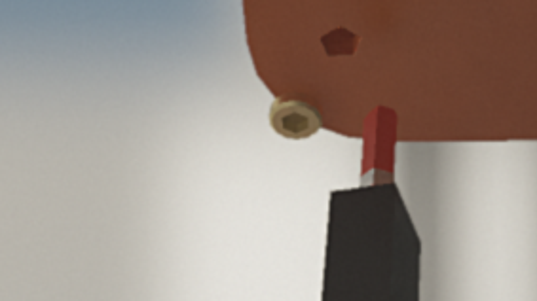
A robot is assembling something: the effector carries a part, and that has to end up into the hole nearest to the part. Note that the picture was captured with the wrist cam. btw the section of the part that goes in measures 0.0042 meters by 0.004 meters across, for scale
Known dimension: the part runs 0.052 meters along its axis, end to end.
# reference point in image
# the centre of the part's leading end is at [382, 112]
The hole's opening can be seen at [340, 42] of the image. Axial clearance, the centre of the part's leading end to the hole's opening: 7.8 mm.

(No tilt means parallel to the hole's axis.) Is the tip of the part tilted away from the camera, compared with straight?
No
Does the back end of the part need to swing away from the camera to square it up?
No
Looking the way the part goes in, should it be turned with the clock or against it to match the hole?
With it
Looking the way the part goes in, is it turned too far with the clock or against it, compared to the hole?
Against it
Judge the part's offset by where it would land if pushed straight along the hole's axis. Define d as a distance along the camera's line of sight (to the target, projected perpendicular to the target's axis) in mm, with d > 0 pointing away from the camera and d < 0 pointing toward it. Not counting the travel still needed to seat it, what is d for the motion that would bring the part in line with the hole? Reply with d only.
-4
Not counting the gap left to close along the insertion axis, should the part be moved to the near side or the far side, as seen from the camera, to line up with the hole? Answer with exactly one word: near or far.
near
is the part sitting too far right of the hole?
yes
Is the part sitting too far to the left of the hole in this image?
No
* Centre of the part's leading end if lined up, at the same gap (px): [338, 85]
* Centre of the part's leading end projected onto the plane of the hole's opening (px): [382, 70]
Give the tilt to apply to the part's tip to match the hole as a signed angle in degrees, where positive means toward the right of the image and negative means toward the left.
-2°
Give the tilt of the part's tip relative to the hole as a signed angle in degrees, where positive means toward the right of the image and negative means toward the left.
+2°
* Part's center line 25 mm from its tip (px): [372, 287]
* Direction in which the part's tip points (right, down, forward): [0.06, -0.80, 0.59]
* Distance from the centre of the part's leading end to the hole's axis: 7 mm
